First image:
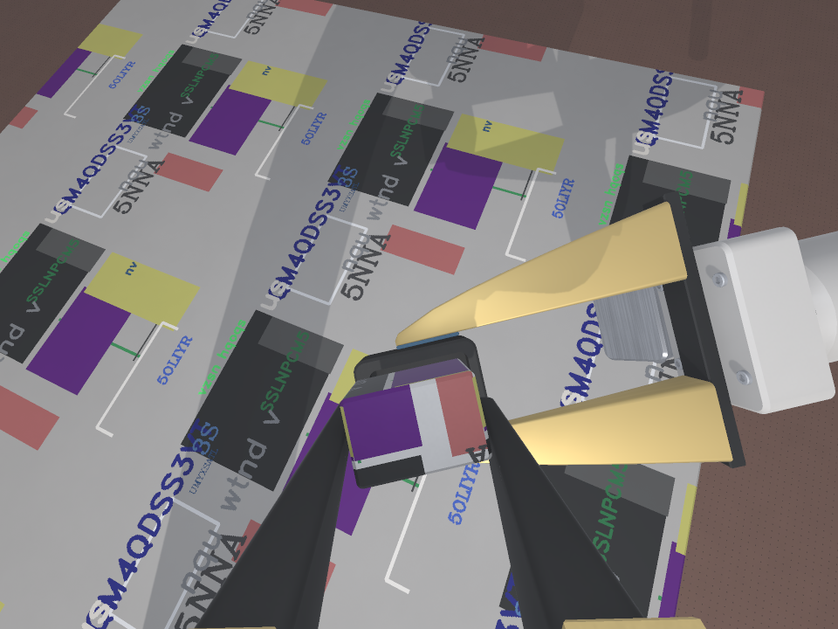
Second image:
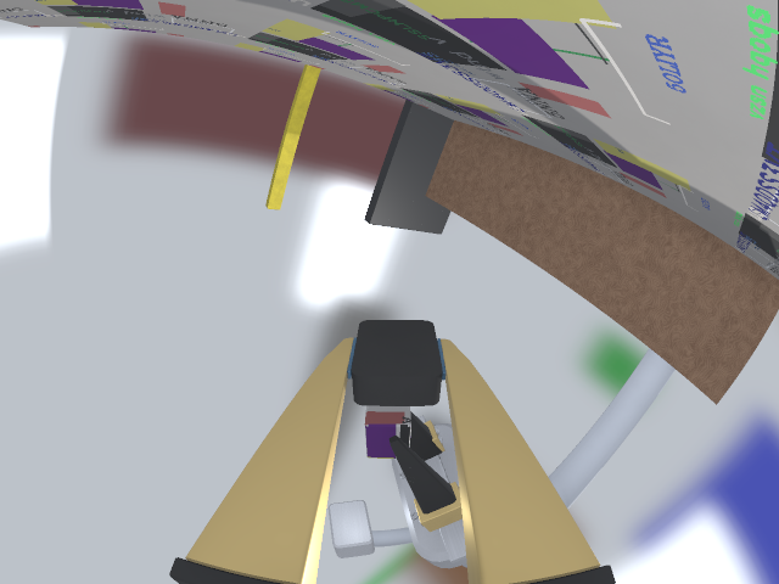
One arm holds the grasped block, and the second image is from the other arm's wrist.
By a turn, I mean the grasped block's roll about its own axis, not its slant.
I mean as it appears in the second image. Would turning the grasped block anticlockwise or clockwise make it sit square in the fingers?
anticlockwise
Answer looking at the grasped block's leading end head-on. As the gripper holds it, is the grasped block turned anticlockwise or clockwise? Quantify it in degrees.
clockwise, 11 degrees
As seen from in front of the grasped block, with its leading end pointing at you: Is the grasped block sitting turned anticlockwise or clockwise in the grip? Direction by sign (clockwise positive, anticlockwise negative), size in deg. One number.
11
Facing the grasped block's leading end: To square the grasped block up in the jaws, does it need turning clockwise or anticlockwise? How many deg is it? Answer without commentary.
anticlockwise, 11 degrees
